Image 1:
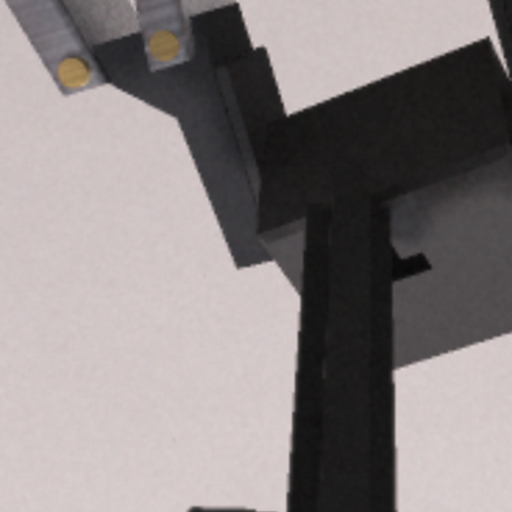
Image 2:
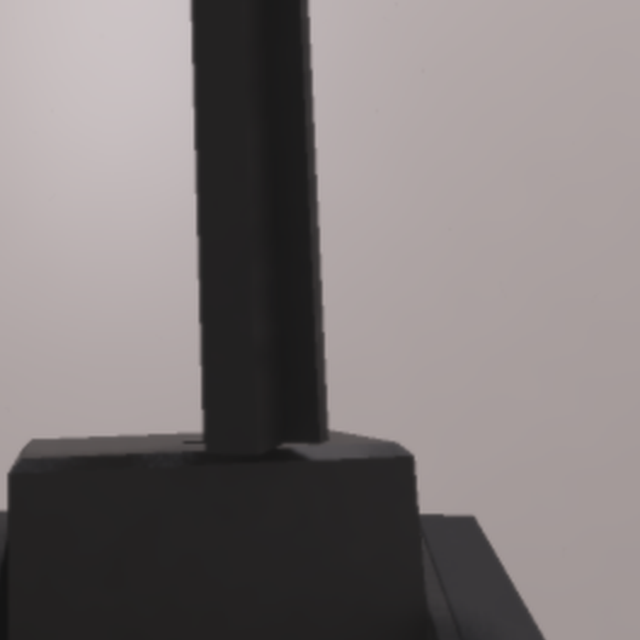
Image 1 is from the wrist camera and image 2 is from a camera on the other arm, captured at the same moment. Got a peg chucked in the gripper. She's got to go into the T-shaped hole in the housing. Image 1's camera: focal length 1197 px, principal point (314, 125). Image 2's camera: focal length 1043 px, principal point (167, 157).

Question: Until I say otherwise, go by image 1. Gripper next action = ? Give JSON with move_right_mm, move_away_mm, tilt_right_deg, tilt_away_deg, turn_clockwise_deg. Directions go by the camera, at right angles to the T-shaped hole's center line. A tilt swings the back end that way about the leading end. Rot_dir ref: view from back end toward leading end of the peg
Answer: {"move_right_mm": 3.6, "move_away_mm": 12.3, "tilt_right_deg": 2, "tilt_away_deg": 3, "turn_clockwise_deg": -28}
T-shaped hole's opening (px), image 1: (378, 255)
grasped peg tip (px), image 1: (349, 191)
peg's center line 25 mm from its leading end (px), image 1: (346, 325)
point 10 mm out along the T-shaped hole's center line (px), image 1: (380, 307)
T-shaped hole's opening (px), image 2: (245, 442)
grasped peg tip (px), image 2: (252, 446)
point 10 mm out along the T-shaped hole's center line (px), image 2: (240, 341)
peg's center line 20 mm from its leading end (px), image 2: (244, 221)
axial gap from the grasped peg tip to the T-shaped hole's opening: 0.5 mm
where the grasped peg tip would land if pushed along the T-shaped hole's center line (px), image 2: (252, 451)
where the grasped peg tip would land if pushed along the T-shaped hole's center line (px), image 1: (349, 189)
